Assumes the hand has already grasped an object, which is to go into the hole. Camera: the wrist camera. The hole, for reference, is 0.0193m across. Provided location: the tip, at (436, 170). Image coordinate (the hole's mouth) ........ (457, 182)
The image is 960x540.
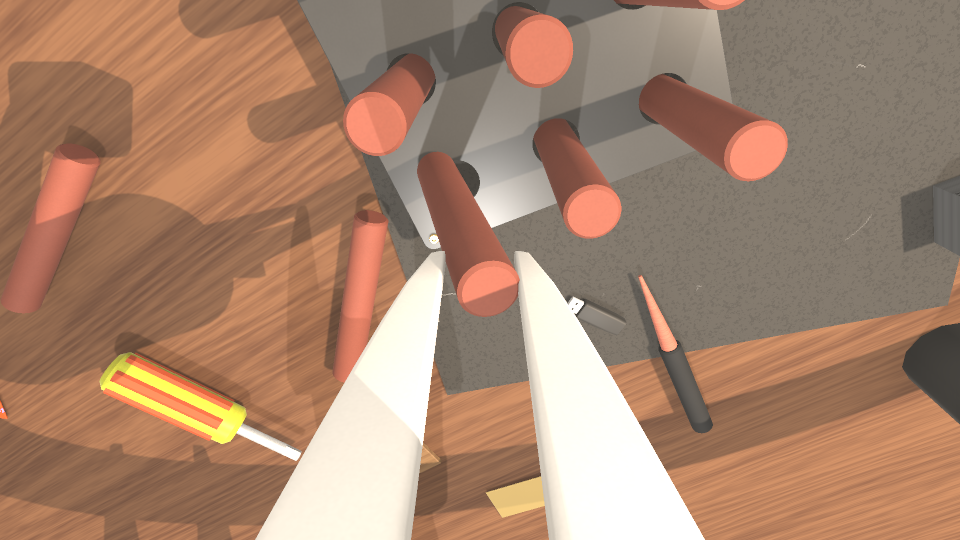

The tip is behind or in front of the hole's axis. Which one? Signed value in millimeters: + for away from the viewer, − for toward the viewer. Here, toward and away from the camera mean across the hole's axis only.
-4
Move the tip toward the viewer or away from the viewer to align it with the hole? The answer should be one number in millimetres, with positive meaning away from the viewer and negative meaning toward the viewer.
4
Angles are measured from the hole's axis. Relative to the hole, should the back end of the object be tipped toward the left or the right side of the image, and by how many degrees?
Toward the left side, 12 degrees
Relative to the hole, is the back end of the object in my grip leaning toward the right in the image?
Yes
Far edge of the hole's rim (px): (452, 203)
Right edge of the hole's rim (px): (479, 187)
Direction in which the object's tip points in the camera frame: [-0.21, -0.47, 0.86]
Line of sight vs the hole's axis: 19°
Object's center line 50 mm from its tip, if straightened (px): (424, 218)
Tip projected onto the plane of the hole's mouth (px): (436, 168)
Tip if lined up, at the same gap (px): (456, 184)
